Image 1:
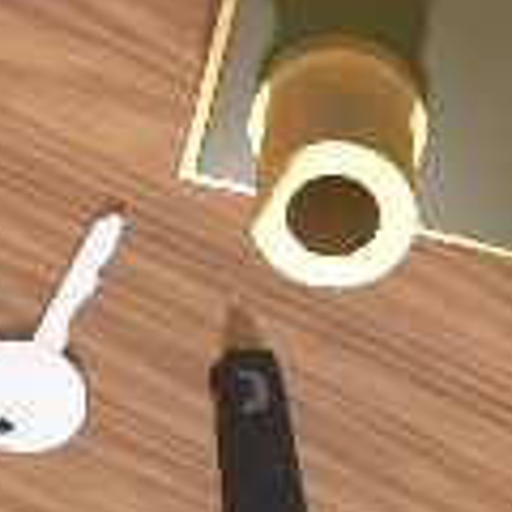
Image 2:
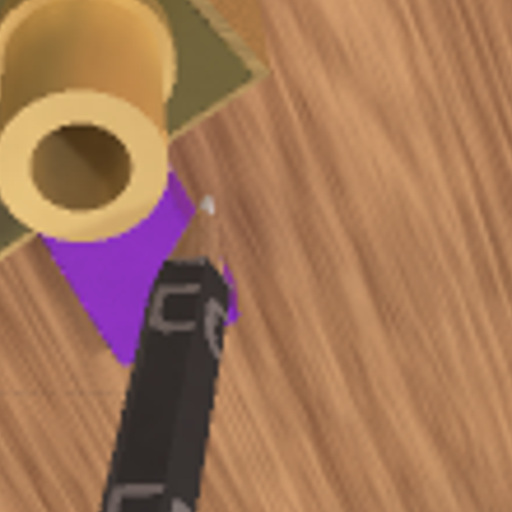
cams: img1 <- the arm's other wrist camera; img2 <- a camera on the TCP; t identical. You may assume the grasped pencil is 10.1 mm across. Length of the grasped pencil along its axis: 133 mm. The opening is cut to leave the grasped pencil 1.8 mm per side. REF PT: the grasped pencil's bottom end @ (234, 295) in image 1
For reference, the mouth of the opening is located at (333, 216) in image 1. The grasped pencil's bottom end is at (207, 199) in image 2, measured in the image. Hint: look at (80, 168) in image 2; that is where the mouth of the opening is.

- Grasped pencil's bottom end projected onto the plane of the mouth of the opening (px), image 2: (205, 172)

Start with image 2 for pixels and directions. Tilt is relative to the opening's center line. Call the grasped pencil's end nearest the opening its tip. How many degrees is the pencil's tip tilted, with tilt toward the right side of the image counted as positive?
8°

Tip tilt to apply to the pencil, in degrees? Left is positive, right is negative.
+8°
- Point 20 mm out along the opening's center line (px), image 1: (329, 286)
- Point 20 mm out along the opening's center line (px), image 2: (79, 247)
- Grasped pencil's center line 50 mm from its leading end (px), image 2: (165, 416)

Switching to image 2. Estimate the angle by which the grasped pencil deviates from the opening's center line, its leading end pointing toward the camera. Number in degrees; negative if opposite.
-3

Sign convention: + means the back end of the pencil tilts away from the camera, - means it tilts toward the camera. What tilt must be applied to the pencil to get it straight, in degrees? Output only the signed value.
+3

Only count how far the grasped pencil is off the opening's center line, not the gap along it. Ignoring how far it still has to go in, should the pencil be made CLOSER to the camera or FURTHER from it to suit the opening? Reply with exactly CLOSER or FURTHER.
CLOSER

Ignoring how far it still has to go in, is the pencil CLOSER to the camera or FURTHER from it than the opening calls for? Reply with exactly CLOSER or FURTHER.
FURTHER

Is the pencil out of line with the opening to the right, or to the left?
right

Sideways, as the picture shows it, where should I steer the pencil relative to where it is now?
Further left
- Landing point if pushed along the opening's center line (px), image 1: (238, 272)
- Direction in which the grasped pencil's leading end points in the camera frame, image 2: [0.16, -0.67, 0.73]
